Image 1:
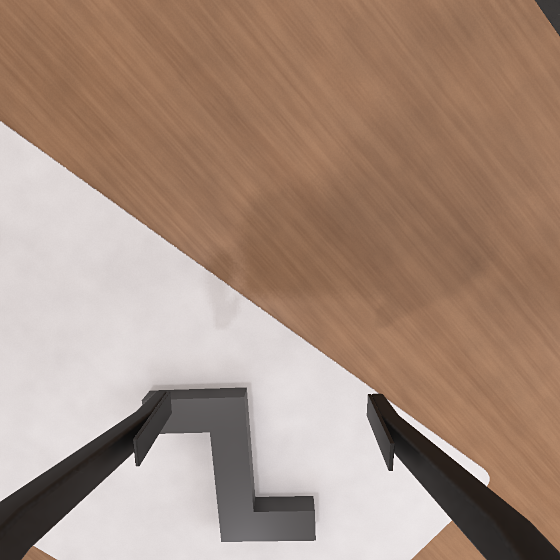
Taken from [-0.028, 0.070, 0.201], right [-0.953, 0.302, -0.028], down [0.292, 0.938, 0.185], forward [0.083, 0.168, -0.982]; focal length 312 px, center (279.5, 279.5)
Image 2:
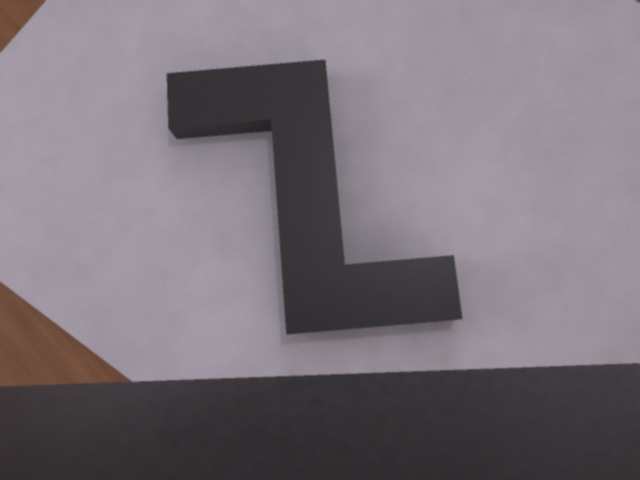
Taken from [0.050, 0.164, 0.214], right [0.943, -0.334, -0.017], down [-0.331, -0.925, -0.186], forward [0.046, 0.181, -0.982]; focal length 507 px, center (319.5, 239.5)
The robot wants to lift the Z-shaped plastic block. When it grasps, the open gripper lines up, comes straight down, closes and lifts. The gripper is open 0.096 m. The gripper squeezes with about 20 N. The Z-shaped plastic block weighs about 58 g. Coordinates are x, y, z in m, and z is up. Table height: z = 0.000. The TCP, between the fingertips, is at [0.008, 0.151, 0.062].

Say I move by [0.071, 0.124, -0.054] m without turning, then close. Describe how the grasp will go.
A finger hits the Z-shaped plastic block on the way in.

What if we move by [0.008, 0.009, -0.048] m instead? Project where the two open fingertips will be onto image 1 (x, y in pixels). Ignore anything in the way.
[192, 375] and [340, 377]

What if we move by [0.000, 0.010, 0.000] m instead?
[179, 419] and [371, 422]

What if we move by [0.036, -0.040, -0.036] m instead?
[113, 324] and [274, 325]

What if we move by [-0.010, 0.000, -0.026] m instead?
[204, 371] and [372, 373]

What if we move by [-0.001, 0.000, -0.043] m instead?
[198, 362] and [351, 364]
